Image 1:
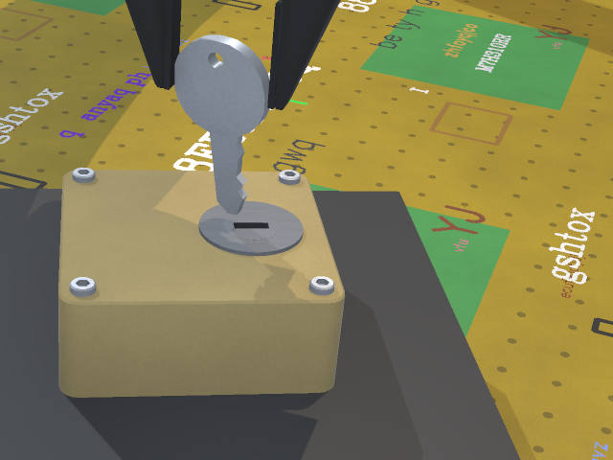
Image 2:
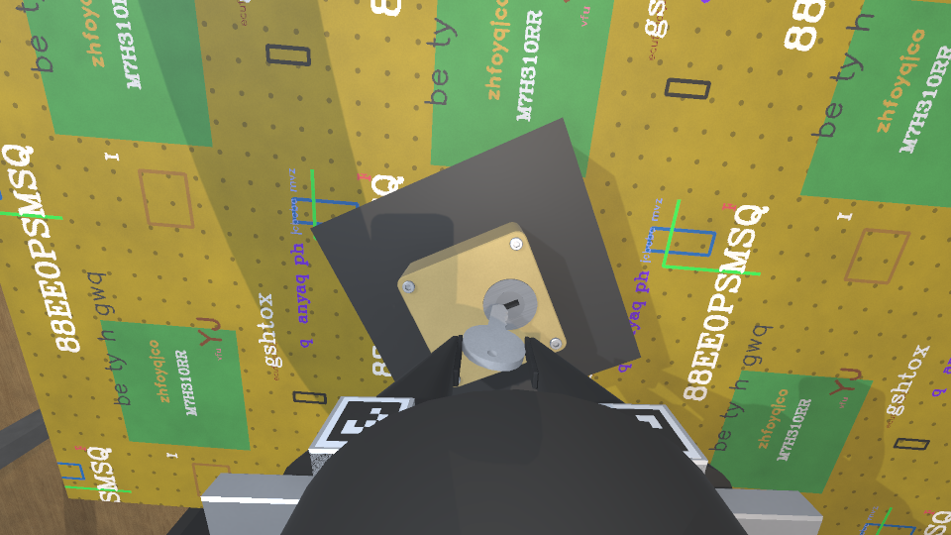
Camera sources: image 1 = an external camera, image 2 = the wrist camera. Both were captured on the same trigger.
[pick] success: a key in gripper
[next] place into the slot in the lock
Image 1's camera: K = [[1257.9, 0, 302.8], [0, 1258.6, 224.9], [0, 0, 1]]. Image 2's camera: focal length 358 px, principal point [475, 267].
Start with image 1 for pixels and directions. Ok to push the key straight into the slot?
Not yet. Swing the key's rear end 8 degrees to the right, pivoting on its tip. Turn it 34 degrees anticlockwise, as seen from its rear end. Move the key 4.4 mm to the right and 1.4 mm toward the viewer. Then push it straight in.
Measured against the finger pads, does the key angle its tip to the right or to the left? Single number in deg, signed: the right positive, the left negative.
7
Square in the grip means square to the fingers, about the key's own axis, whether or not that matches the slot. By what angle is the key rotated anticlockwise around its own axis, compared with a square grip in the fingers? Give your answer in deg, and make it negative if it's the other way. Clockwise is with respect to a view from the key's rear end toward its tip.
-11
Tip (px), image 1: [234, 211]
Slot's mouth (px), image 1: [251, 225]
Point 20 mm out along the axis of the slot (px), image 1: [256, 154]
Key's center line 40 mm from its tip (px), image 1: [219, 65]
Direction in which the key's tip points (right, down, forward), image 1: [0.06, 0.86, 0.51]
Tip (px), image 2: [501, 307]
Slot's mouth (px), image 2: [510, 305]
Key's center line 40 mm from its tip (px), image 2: [492, 354]
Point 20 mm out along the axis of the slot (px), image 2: [513, 323]
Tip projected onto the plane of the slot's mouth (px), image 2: [500, 304]
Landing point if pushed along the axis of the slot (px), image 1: [233, 221]
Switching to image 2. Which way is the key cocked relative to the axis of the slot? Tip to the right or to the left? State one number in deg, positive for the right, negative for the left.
8
